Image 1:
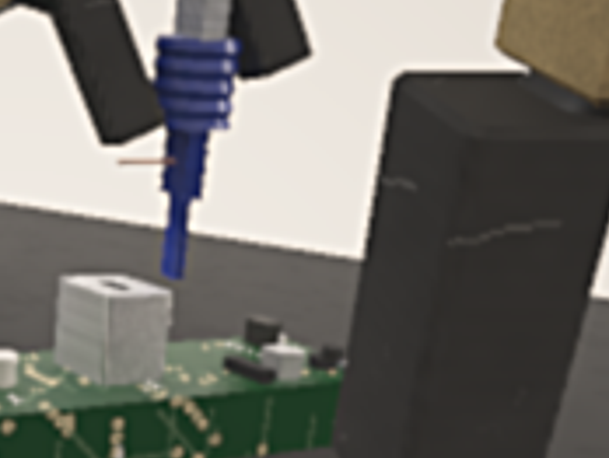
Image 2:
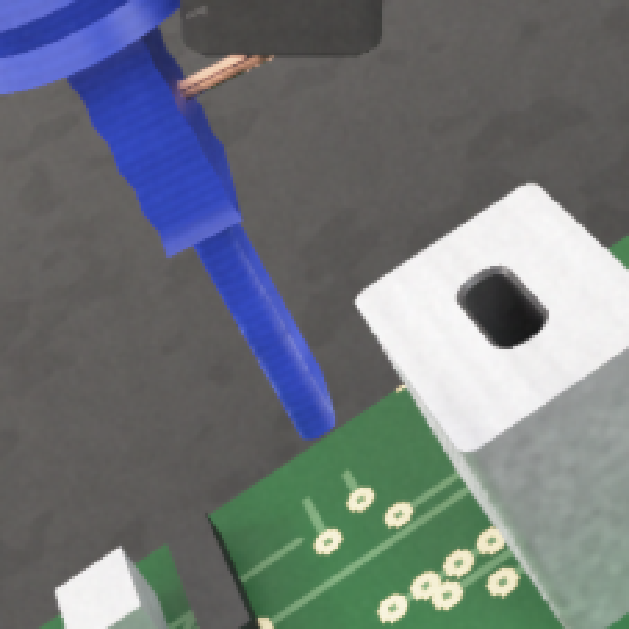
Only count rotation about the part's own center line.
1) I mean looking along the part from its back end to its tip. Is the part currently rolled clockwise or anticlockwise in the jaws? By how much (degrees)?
Anticlockwise, 9°
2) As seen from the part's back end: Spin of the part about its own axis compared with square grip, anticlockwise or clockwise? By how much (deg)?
Anticlockwise, 9°
